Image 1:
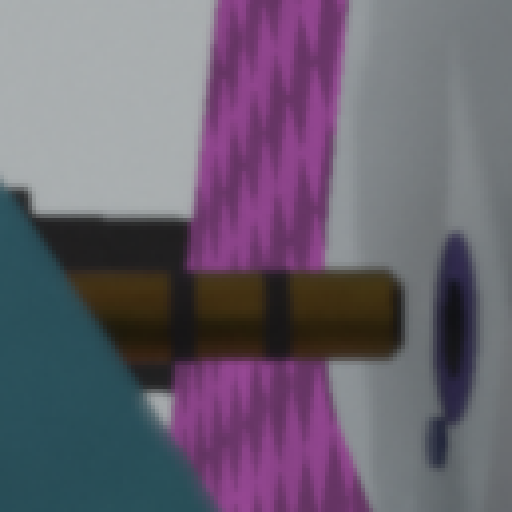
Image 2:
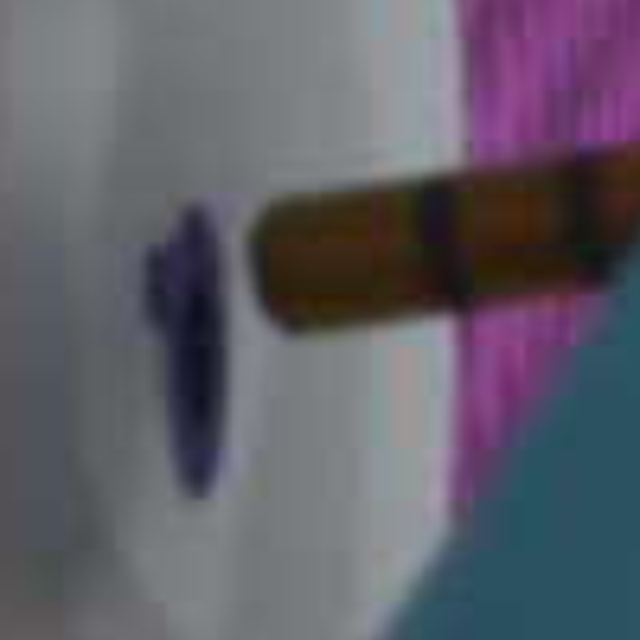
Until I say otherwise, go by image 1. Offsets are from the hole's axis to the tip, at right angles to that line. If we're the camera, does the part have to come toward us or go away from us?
toward us
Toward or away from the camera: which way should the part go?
Toward the camera
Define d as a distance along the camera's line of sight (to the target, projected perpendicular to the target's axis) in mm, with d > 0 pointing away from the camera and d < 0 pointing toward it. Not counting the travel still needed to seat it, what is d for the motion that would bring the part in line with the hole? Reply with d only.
-1.9
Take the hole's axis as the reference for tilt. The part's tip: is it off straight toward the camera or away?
Toward, by 7°.
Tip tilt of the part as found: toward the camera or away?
As found, the tip is tilted 7° toward the camera.
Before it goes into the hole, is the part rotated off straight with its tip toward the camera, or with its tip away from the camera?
It's rotated with its tip toward the camera.
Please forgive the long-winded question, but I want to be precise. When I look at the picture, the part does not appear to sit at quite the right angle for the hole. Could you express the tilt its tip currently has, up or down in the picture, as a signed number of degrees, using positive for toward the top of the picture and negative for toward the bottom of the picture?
+2°
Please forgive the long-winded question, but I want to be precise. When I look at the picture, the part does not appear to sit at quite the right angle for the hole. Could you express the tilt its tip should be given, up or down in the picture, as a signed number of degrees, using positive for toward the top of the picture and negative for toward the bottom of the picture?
-2°
